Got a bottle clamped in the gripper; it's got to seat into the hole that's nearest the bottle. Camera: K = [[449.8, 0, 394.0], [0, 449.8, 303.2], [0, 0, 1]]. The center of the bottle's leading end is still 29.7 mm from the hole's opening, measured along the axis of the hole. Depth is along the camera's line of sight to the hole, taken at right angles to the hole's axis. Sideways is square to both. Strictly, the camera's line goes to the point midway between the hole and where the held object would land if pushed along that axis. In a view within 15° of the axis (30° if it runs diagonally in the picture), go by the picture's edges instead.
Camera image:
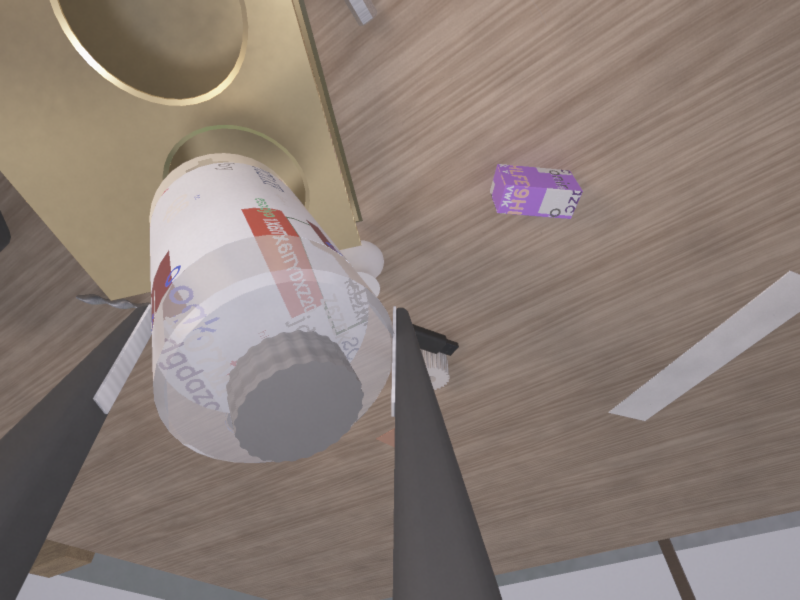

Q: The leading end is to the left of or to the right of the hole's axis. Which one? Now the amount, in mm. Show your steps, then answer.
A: Leading end at [228, 223], hole at [238, 194]
Gap along the axis ≈ 29.7 mm
Pushed straight in, it lands at [237, 188]
Its miss has a component of 2.7 px to the left
Scale that way ≈ 2.27 px/mm
Offset = 2.7 / 2.27 = 1.2 mm
So: Left, 1.2 mm
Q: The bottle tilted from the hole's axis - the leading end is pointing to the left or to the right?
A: Left
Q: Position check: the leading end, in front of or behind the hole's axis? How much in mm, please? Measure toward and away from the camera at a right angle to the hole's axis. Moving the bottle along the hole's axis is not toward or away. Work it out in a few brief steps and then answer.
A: Leading end at [228, 223], hole at [238, 194]
Gap along the axis ≈ 29.7 mm
Pushed straight in, it lands at [237, 188]
Its miss has a component of 5.2 px toward the viewer
Scale that way ≈ 1.83 px/mm
Offset = 5.2 / 1.83 = 2.8 mm
So: In front, 2.8 mm
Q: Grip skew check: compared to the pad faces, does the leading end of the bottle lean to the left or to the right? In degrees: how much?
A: Left, 25°
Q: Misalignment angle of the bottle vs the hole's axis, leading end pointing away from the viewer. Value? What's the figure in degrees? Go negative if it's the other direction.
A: 16
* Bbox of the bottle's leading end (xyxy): [155, 157, 292, 280]
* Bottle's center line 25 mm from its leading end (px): [237, 246]
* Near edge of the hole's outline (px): [254, 134]
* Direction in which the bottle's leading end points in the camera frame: [-0.42, -0.50, 0.76]
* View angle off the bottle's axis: 22°
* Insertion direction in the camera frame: [-0.12, -0.68, 0.73]
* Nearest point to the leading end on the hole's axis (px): [230, 229]
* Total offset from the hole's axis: 3.1 mm
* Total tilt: 20°
